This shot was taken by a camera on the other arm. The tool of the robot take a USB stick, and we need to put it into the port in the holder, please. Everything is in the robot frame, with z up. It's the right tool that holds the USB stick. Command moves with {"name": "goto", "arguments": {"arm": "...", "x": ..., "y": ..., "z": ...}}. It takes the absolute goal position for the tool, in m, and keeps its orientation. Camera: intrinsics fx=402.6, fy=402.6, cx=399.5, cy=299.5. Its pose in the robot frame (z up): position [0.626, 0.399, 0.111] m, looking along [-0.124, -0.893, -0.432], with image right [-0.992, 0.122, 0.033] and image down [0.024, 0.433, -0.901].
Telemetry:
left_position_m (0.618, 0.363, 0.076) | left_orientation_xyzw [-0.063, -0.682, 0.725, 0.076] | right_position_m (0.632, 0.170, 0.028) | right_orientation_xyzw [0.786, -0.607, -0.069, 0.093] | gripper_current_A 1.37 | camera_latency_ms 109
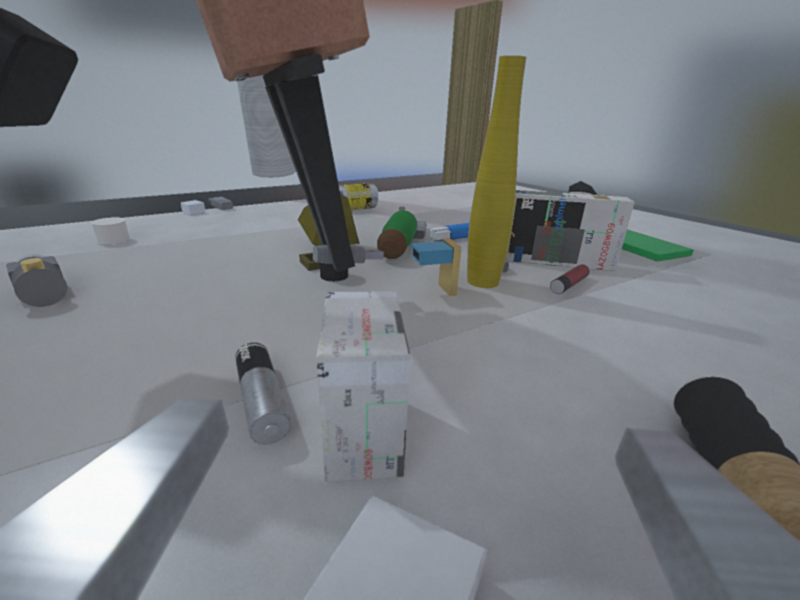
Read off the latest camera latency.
109 ms
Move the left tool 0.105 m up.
{"name": "goto", "arguments": {"arm": "left", "x": 0.618, "y": 0.363, "z": 0.181}}
